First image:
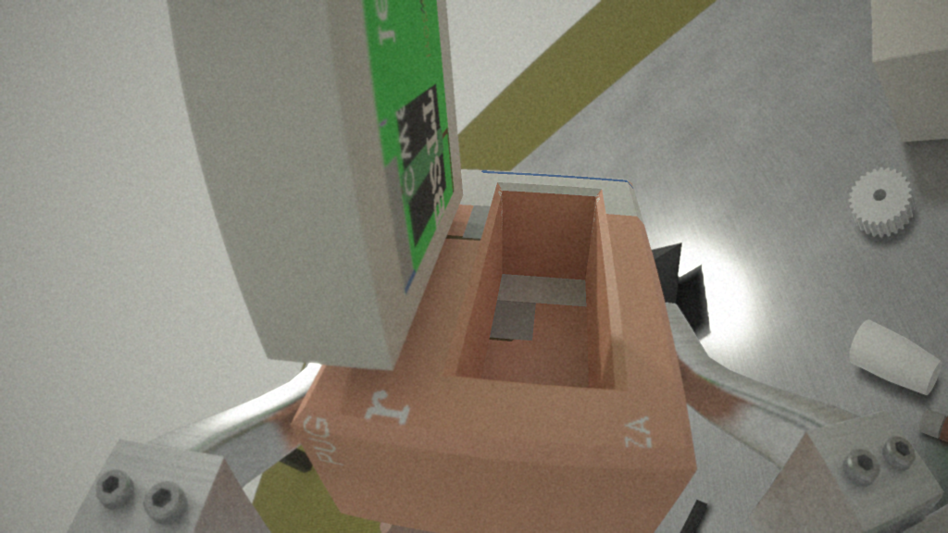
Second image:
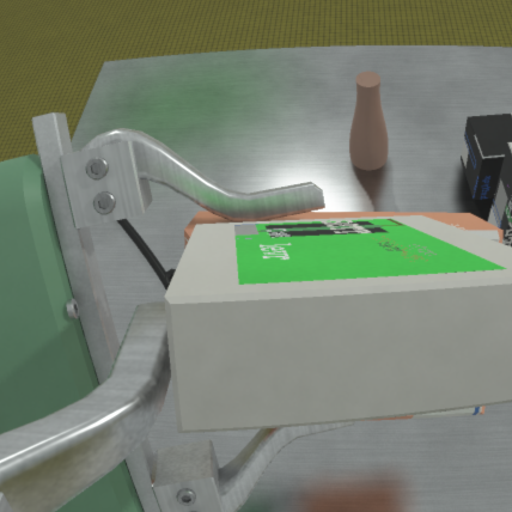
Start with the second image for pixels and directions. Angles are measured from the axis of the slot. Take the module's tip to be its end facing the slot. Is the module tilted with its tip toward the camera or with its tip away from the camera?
It's tilted 2° with its tip away from the camera.
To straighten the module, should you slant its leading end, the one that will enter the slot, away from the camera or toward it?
toward
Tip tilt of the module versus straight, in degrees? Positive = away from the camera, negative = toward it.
+2°
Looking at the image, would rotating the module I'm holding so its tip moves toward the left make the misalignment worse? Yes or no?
Yes
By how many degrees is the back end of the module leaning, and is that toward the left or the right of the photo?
5°, toward the right.
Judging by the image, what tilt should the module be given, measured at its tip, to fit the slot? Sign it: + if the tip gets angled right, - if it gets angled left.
5°
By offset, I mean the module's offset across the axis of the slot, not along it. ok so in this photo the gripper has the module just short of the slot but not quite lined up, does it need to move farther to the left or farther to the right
farther to the right
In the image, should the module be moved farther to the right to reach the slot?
Yes
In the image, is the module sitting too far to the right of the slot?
No
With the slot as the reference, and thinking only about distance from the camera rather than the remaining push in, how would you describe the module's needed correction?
Further from the camera
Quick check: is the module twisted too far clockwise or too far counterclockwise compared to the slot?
counterclockwise
